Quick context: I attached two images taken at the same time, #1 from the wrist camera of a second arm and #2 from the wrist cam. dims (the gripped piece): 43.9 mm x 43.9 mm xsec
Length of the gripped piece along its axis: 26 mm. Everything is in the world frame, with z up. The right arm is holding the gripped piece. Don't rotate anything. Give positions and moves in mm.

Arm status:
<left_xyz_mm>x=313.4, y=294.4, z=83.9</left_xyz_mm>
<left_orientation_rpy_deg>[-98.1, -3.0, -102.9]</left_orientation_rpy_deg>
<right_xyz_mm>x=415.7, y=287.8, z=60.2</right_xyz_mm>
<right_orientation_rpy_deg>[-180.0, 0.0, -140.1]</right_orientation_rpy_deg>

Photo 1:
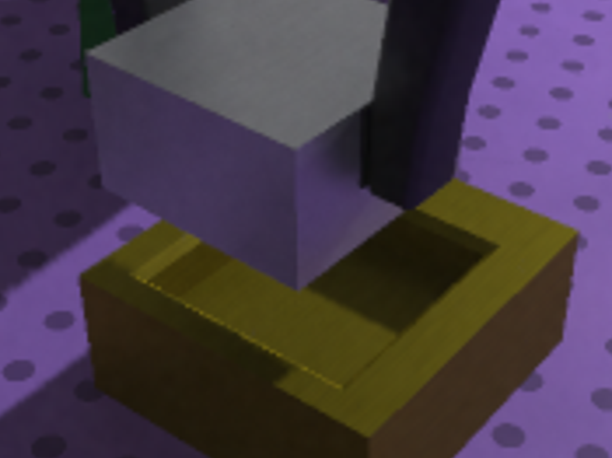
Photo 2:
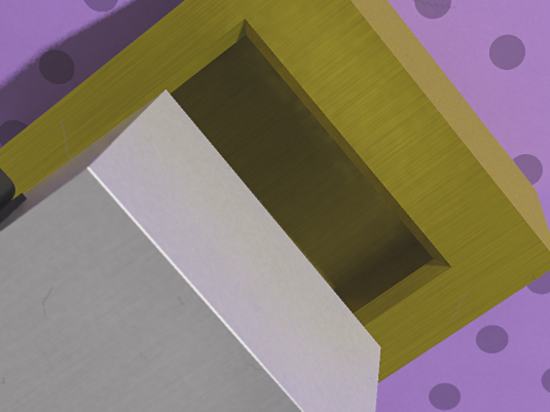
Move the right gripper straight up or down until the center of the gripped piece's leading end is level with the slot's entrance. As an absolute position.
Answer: x=415.7, y=287.8, z=40.0
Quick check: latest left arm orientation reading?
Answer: [-98.1, -3.0, -102.9]
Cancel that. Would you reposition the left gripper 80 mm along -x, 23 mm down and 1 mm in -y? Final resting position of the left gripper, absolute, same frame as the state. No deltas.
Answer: x=233.4, y=293.4, z=60.9
